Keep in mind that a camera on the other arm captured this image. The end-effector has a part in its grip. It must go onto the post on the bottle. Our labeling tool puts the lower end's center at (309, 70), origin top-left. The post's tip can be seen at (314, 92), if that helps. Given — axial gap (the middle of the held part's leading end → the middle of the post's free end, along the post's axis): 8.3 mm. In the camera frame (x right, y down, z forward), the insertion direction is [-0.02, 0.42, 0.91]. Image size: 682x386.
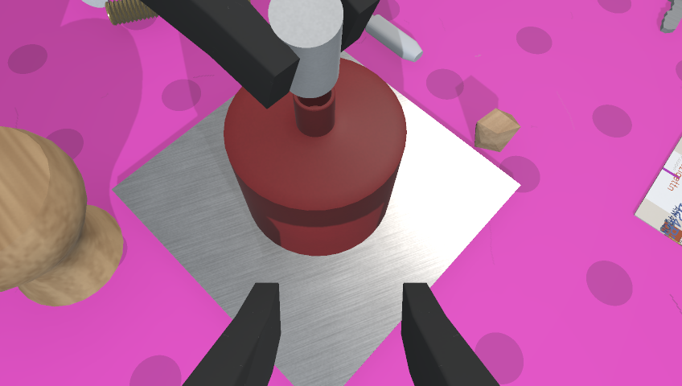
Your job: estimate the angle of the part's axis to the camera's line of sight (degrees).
25
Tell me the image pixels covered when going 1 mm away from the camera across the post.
2.7
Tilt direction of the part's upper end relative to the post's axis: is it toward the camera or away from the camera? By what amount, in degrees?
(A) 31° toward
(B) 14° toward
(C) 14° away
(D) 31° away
B
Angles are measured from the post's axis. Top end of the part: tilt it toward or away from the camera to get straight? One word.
away
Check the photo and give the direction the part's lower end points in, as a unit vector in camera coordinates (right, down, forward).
[-0.04, 0.18, 0.98]
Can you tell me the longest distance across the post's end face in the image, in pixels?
43
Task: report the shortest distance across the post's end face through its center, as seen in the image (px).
35
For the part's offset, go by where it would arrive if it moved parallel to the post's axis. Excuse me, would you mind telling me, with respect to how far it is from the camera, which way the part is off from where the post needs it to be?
Too far from the camera
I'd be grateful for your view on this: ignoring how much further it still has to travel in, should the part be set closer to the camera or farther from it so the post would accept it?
closer
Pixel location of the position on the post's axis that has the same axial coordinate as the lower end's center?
(313, 75)
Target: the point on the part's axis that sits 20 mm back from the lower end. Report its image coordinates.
(307, 35)
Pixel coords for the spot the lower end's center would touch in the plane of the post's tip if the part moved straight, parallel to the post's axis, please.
(310, 88)
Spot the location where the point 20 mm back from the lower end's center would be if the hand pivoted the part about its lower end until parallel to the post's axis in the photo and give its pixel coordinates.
(306, 18)
